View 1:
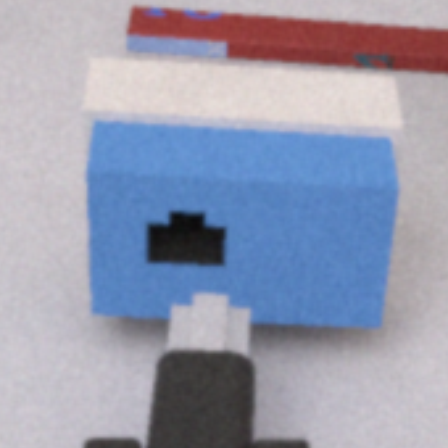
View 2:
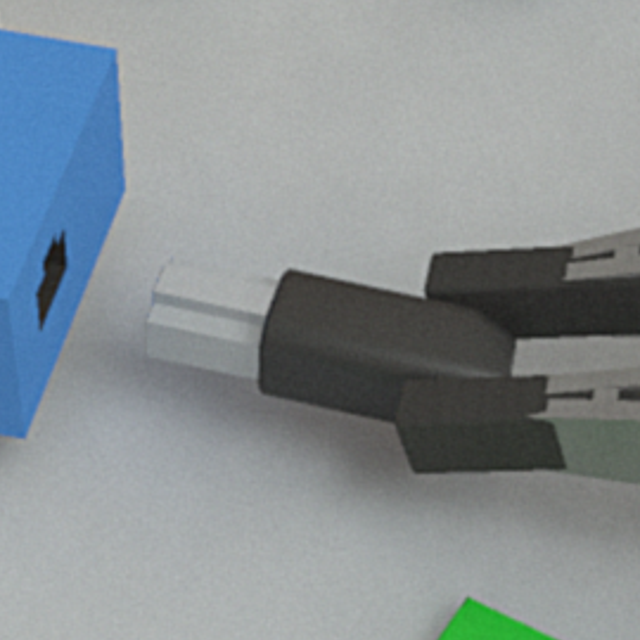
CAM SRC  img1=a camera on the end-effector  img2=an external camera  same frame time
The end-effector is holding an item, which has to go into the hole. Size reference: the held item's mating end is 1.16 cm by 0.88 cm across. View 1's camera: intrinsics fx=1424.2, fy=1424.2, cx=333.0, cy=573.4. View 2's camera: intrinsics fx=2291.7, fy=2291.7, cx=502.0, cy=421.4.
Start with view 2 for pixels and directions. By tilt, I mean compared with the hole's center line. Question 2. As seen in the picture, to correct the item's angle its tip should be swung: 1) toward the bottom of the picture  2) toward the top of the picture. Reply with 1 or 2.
1
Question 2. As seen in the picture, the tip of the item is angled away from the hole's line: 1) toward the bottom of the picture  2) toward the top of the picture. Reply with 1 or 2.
2
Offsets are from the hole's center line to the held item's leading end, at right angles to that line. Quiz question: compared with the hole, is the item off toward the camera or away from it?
Away from it
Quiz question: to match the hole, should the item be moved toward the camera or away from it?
Toward it
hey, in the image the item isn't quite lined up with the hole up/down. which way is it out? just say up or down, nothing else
down
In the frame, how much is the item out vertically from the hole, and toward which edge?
0.9 mm, toward the bottom edge
